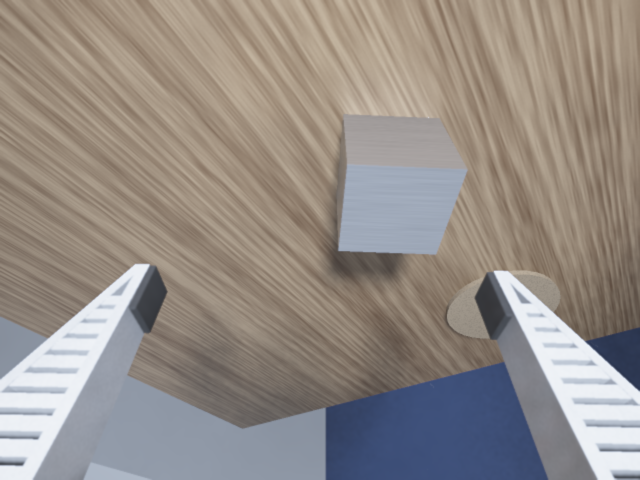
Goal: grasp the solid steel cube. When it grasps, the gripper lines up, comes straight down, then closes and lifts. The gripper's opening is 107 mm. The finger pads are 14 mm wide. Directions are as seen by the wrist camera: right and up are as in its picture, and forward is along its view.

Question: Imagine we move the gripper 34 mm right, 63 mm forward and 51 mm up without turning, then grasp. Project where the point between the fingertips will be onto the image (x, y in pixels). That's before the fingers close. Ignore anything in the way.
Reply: (386, 168)

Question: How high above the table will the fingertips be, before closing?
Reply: 23 mm

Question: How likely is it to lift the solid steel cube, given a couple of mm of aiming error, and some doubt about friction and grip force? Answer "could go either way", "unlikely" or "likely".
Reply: likely

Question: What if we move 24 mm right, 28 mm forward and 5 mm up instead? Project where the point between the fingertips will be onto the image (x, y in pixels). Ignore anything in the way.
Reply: (377, 261)

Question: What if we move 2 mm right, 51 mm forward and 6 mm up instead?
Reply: (324, 257)

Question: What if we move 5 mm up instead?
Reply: (320, 267)
